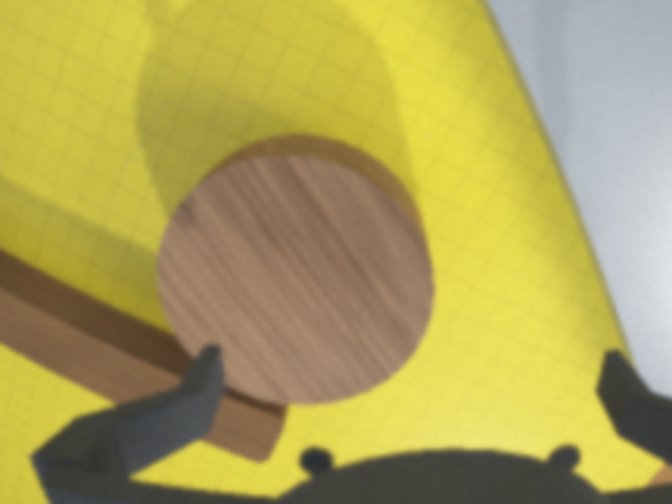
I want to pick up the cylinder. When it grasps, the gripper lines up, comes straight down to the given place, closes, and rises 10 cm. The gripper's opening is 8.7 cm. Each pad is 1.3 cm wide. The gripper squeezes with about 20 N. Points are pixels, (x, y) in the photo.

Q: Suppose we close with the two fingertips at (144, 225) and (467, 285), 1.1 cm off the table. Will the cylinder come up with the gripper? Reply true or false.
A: true
